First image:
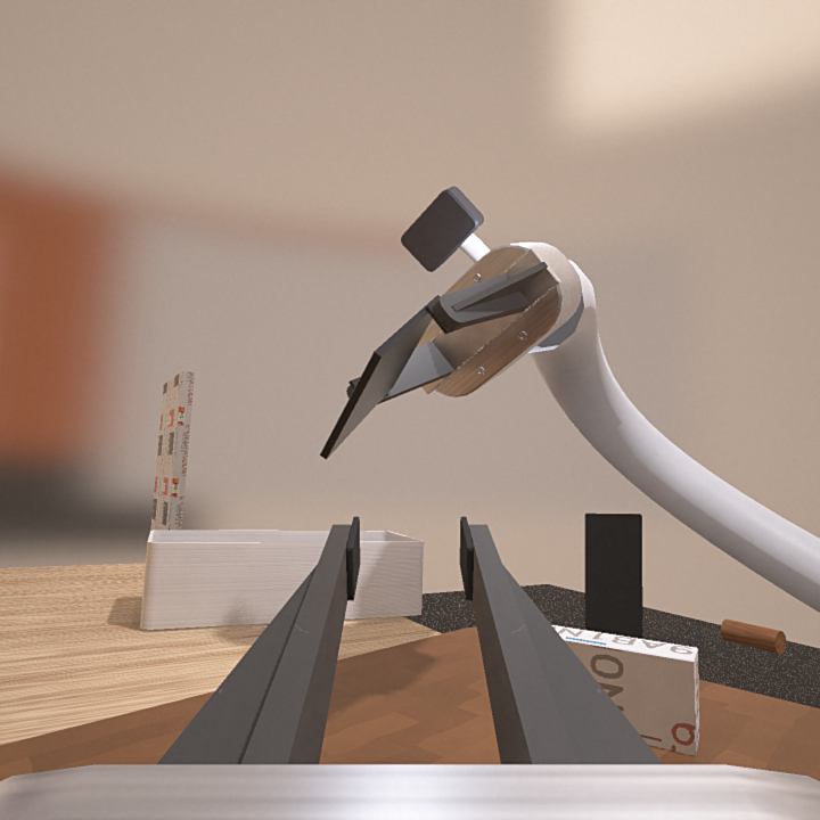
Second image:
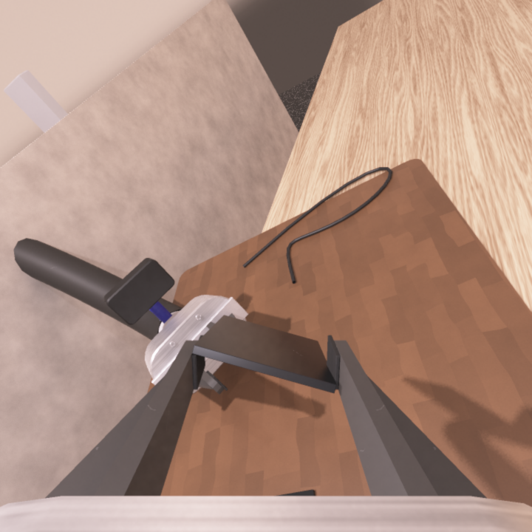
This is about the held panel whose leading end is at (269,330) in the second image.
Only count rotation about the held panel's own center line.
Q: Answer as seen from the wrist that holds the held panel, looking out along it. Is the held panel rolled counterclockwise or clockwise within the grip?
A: clockwise
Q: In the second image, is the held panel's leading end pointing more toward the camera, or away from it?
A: away
